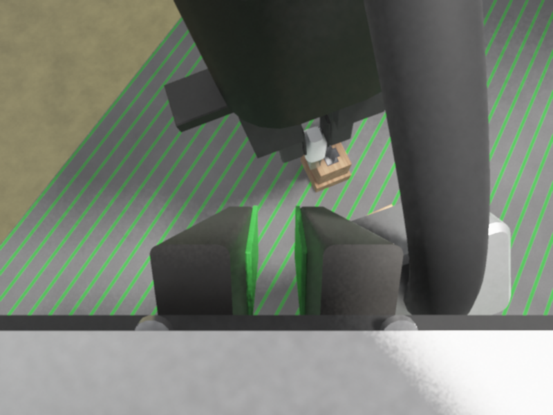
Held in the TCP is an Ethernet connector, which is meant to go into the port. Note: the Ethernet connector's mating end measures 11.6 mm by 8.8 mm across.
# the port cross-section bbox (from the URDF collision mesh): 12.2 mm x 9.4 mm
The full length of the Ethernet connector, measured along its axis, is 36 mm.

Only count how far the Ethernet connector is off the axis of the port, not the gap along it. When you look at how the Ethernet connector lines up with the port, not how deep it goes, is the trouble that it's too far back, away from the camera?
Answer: No
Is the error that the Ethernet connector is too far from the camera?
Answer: No
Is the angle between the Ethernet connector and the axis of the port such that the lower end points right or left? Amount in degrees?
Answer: right, 2°
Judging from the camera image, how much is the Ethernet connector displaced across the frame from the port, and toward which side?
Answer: 9.6 mm toward the left
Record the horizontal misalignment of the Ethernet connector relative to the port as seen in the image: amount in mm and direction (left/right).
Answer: 9.6 mm left
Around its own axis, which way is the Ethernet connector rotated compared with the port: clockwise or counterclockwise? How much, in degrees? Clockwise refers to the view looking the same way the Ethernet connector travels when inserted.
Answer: clockwise, 4°
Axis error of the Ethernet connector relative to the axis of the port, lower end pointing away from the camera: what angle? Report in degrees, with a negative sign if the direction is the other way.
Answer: 2
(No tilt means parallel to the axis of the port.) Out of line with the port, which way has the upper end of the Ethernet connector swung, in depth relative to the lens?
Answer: Toward the lens
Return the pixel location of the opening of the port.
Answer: (329, 155)
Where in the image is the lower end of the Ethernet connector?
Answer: (312, 160)
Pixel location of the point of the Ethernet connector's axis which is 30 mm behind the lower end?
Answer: (314, 139)
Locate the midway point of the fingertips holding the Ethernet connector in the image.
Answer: (313, 141)
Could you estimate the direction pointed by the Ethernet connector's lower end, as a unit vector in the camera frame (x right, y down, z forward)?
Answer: [0.06, 0.27, 0.96]
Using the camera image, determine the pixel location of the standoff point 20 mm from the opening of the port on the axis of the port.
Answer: (333, 141)
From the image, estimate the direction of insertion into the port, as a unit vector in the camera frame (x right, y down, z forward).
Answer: [0.01, 0.29, 0.96]
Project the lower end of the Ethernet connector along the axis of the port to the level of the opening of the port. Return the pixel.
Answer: (311, 163)
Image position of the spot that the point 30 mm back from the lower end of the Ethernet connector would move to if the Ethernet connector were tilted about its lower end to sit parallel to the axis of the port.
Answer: (316, 138)
